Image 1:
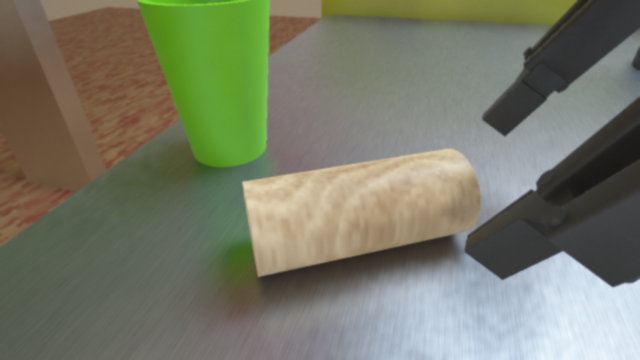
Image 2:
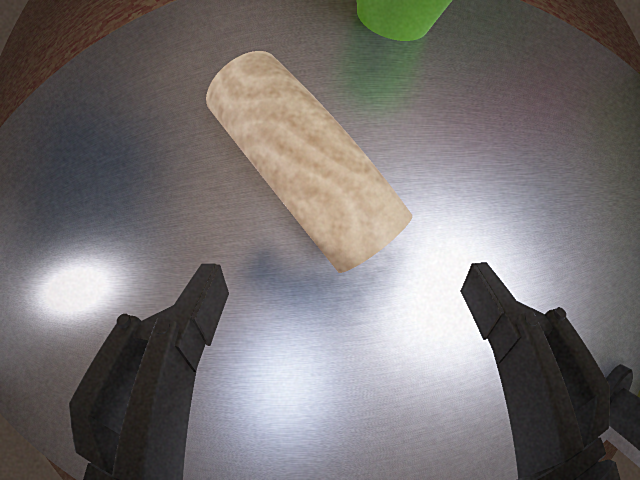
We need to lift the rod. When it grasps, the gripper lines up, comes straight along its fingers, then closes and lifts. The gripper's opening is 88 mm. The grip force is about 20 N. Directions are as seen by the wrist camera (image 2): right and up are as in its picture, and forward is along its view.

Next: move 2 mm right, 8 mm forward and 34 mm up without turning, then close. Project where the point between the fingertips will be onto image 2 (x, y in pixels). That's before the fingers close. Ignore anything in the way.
(352, 186)

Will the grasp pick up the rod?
No

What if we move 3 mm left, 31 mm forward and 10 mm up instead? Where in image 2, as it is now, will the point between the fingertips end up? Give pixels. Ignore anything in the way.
(336, 248)

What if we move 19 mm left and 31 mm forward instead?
(301, 270)
